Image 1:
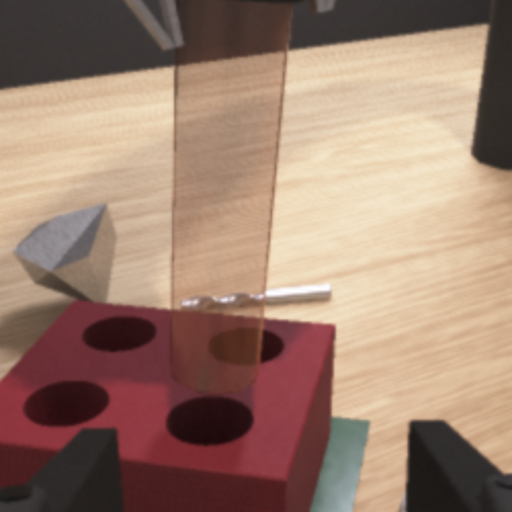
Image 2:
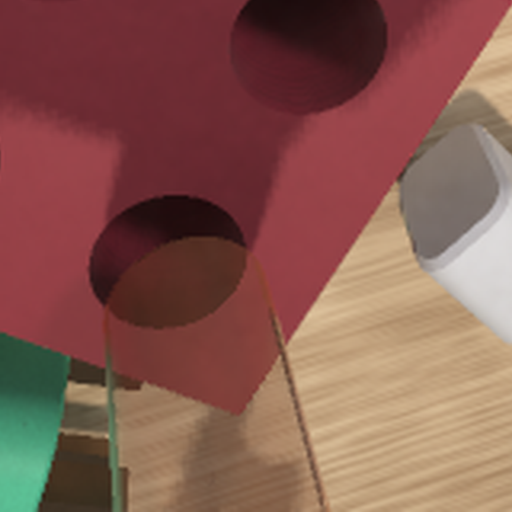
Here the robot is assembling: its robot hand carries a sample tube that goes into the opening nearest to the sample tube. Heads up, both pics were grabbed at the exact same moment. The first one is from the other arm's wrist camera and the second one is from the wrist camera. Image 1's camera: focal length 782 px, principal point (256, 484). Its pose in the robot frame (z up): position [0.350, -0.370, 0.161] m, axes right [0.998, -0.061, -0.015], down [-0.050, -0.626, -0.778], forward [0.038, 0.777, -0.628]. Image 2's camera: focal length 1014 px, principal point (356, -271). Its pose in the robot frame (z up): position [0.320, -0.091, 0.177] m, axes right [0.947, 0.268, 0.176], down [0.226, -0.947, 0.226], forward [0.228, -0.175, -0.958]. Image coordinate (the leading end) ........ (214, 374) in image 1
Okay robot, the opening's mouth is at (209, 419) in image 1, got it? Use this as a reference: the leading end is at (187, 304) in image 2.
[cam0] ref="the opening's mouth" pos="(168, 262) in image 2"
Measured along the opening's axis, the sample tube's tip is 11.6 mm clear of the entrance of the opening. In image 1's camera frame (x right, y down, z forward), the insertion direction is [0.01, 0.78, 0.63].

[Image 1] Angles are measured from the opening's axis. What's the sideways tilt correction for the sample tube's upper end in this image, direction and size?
Left, 5.7°
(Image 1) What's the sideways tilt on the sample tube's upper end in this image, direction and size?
Right, 5.7°
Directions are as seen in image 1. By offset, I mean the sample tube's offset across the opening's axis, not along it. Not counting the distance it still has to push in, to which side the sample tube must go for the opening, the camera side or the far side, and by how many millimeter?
To the camera side, 3.4 mm.
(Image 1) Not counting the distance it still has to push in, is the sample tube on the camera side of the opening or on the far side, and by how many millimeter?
On the far side, 3.4 mm.
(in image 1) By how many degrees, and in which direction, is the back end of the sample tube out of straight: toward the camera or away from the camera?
2.3°, away from the camera
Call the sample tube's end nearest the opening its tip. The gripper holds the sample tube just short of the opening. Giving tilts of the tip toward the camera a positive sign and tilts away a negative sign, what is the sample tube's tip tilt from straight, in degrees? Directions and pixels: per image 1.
+2.3°
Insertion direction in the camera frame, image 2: [-0.18, -0.23, 0.96]
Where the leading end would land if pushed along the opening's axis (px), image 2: (185, 244)
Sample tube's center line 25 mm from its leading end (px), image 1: (219, 280)
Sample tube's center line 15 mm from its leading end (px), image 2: (202, 394)
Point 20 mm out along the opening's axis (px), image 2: (168, 375)
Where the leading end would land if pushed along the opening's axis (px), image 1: (216, 412)
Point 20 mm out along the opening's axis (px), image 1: (205, 352)
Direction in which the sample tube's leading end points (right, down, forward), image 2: [-0.28, -0.21, 0.94]
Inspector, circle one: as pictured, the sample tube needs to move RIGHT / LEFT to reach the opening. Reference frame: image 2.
Left
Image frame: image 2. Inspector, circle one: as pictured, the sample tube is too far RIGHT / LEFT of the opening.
Right
